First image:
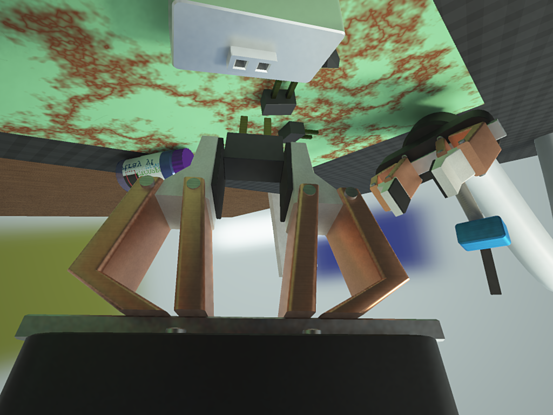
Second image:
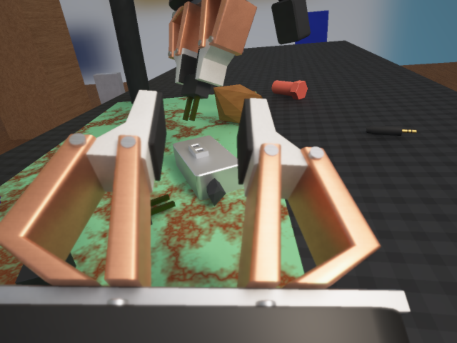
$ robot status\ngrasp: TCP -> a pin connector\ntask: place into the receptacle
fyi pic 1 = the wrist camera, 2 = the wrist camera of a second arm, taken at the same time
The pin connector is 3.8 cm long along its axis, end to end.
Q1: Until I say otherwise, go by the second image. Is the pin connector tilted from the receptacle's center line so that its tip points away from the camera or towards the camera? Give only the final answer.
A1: Towards
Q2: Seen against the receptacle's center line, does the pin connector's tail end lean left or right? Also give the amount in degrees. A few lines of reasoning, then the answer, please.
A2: Tip at (188, 120)
30 mm back along its center line: (196, 86)
If it were straight, that would be at (182, 85)
The difference has a component of 13.2 px right
At about 1.19 px/mm, that's 13.2 / 1.19 = 11.1 mm
Its tail end leans asin(11.1 / 30) = 22° that way, so its tip points left
Answer: 22° right
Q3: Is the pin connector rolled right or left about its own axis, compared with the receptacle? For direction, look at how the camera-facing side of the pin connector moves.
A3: Right
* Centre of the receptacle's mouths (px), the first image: (252, 66)
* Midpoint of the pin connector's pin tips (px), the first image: (255, 119)
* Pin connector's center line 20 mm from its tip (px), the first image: (254, 144)
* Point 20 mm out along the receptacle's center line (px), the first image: (256, 102)
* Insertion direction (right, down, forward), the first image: [-0.13, -0.98, 0.14]
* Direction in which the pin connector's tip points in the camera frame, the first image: [-0.02, -0.77, 0.63]
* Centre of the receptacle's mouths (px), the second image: (197, 147)
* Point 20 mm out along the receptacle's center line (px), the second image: (194, 126)
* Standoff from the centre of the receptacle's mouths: 27.0 mm
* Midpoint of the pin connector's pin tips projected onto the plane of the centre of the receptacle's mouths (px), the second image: (192, 148)
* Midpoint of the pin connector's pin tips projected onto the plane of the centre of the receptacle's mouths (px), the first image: (249, 72)
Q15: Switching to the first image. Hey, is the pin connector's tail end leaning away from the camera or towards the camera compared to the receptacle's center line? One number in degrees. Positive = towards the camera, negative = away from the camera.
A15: 31
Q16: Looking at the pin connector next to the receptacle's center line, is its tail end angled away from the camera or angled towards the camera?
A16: Towards
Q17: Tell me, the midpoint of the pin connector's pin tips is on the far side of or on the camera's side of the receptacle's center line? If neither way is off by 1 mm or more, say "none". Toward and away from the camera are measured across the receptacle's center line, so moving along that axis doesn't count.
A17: Far side
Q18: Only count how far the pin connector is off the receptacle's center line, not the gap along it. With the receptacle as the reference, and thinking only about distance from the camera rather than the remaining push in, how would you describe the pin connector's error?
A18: Further from the camera than the target
